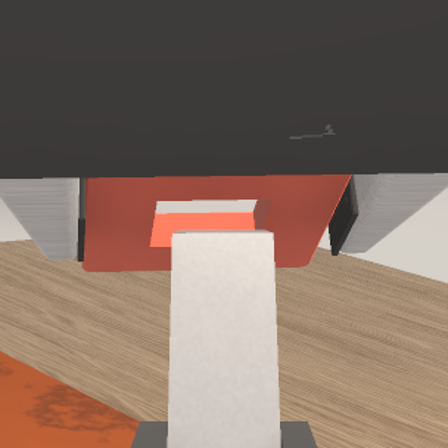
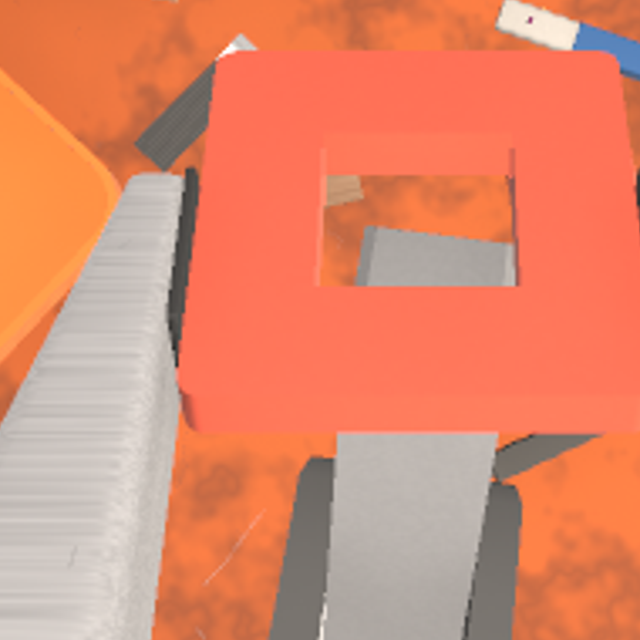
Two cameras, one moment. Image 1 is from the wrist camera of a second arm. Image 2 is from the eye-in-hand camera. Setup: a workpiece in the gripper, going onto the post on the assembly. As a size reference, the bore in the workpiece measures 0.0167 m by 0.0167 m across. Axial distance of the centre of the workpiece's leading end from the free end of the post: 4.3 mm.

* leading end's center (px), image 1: [209, 224]
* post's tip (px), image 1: [222, 249]
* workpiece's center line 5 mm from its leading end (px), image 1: [206, 193]
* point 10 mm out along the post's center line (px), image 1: [222, 190]
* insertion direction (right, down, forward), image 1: [0.01, 0.80, -0.59]
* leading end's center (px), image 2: [417, 247]
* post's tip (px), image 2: [435, 284]
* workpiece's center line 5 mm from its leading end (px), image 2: [417, 210]
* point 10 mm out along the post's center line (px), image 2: [445, 205]
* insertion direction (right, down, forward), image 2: [-0.08, 0.77, 0.64]
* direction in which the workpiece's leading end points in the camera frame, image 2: [0.00, 0.71, 0.70]
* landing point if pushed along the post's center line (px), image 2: [414, 280]
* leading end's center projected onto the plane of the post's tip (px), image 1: [208, 249]

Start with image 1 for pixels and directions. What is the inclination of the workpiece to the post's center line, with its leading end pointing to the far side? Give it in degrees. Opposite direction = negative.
5

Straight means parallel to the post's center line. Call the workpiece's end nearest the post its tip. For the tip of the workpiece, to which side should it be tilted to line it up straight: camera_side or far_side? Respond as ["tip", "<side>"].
["tip", "camera_side"]

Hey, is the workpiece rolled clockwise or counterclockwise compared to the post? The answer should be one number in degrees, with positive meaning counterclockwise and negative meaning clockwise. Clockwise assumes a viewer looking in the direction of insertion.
6

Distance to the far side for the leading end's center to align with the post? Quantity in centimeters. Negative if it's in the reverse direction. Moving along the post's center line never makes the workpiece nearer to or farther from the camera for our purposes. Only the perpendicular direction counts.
-0.02

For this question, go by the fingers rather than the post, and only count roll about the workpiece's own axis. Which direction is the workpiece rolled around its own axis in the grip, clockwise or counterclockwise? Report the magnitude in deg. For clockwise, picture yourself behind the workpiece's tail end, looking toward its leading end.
0°

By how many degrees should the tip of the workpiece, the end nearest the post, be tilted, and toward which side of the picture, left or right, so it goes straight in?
4° to the left

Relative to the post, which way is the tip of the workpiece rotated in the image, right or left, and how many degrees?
Right, 4 degrees

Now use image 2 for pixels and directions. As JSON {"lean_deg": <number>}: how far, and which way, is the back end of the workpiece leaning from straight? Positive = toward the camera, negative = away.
{"lean_deg": 5}

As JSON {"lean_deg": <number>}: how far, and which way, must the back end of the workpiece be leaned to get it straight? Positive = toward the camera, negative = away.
{"lean_deg": -5}
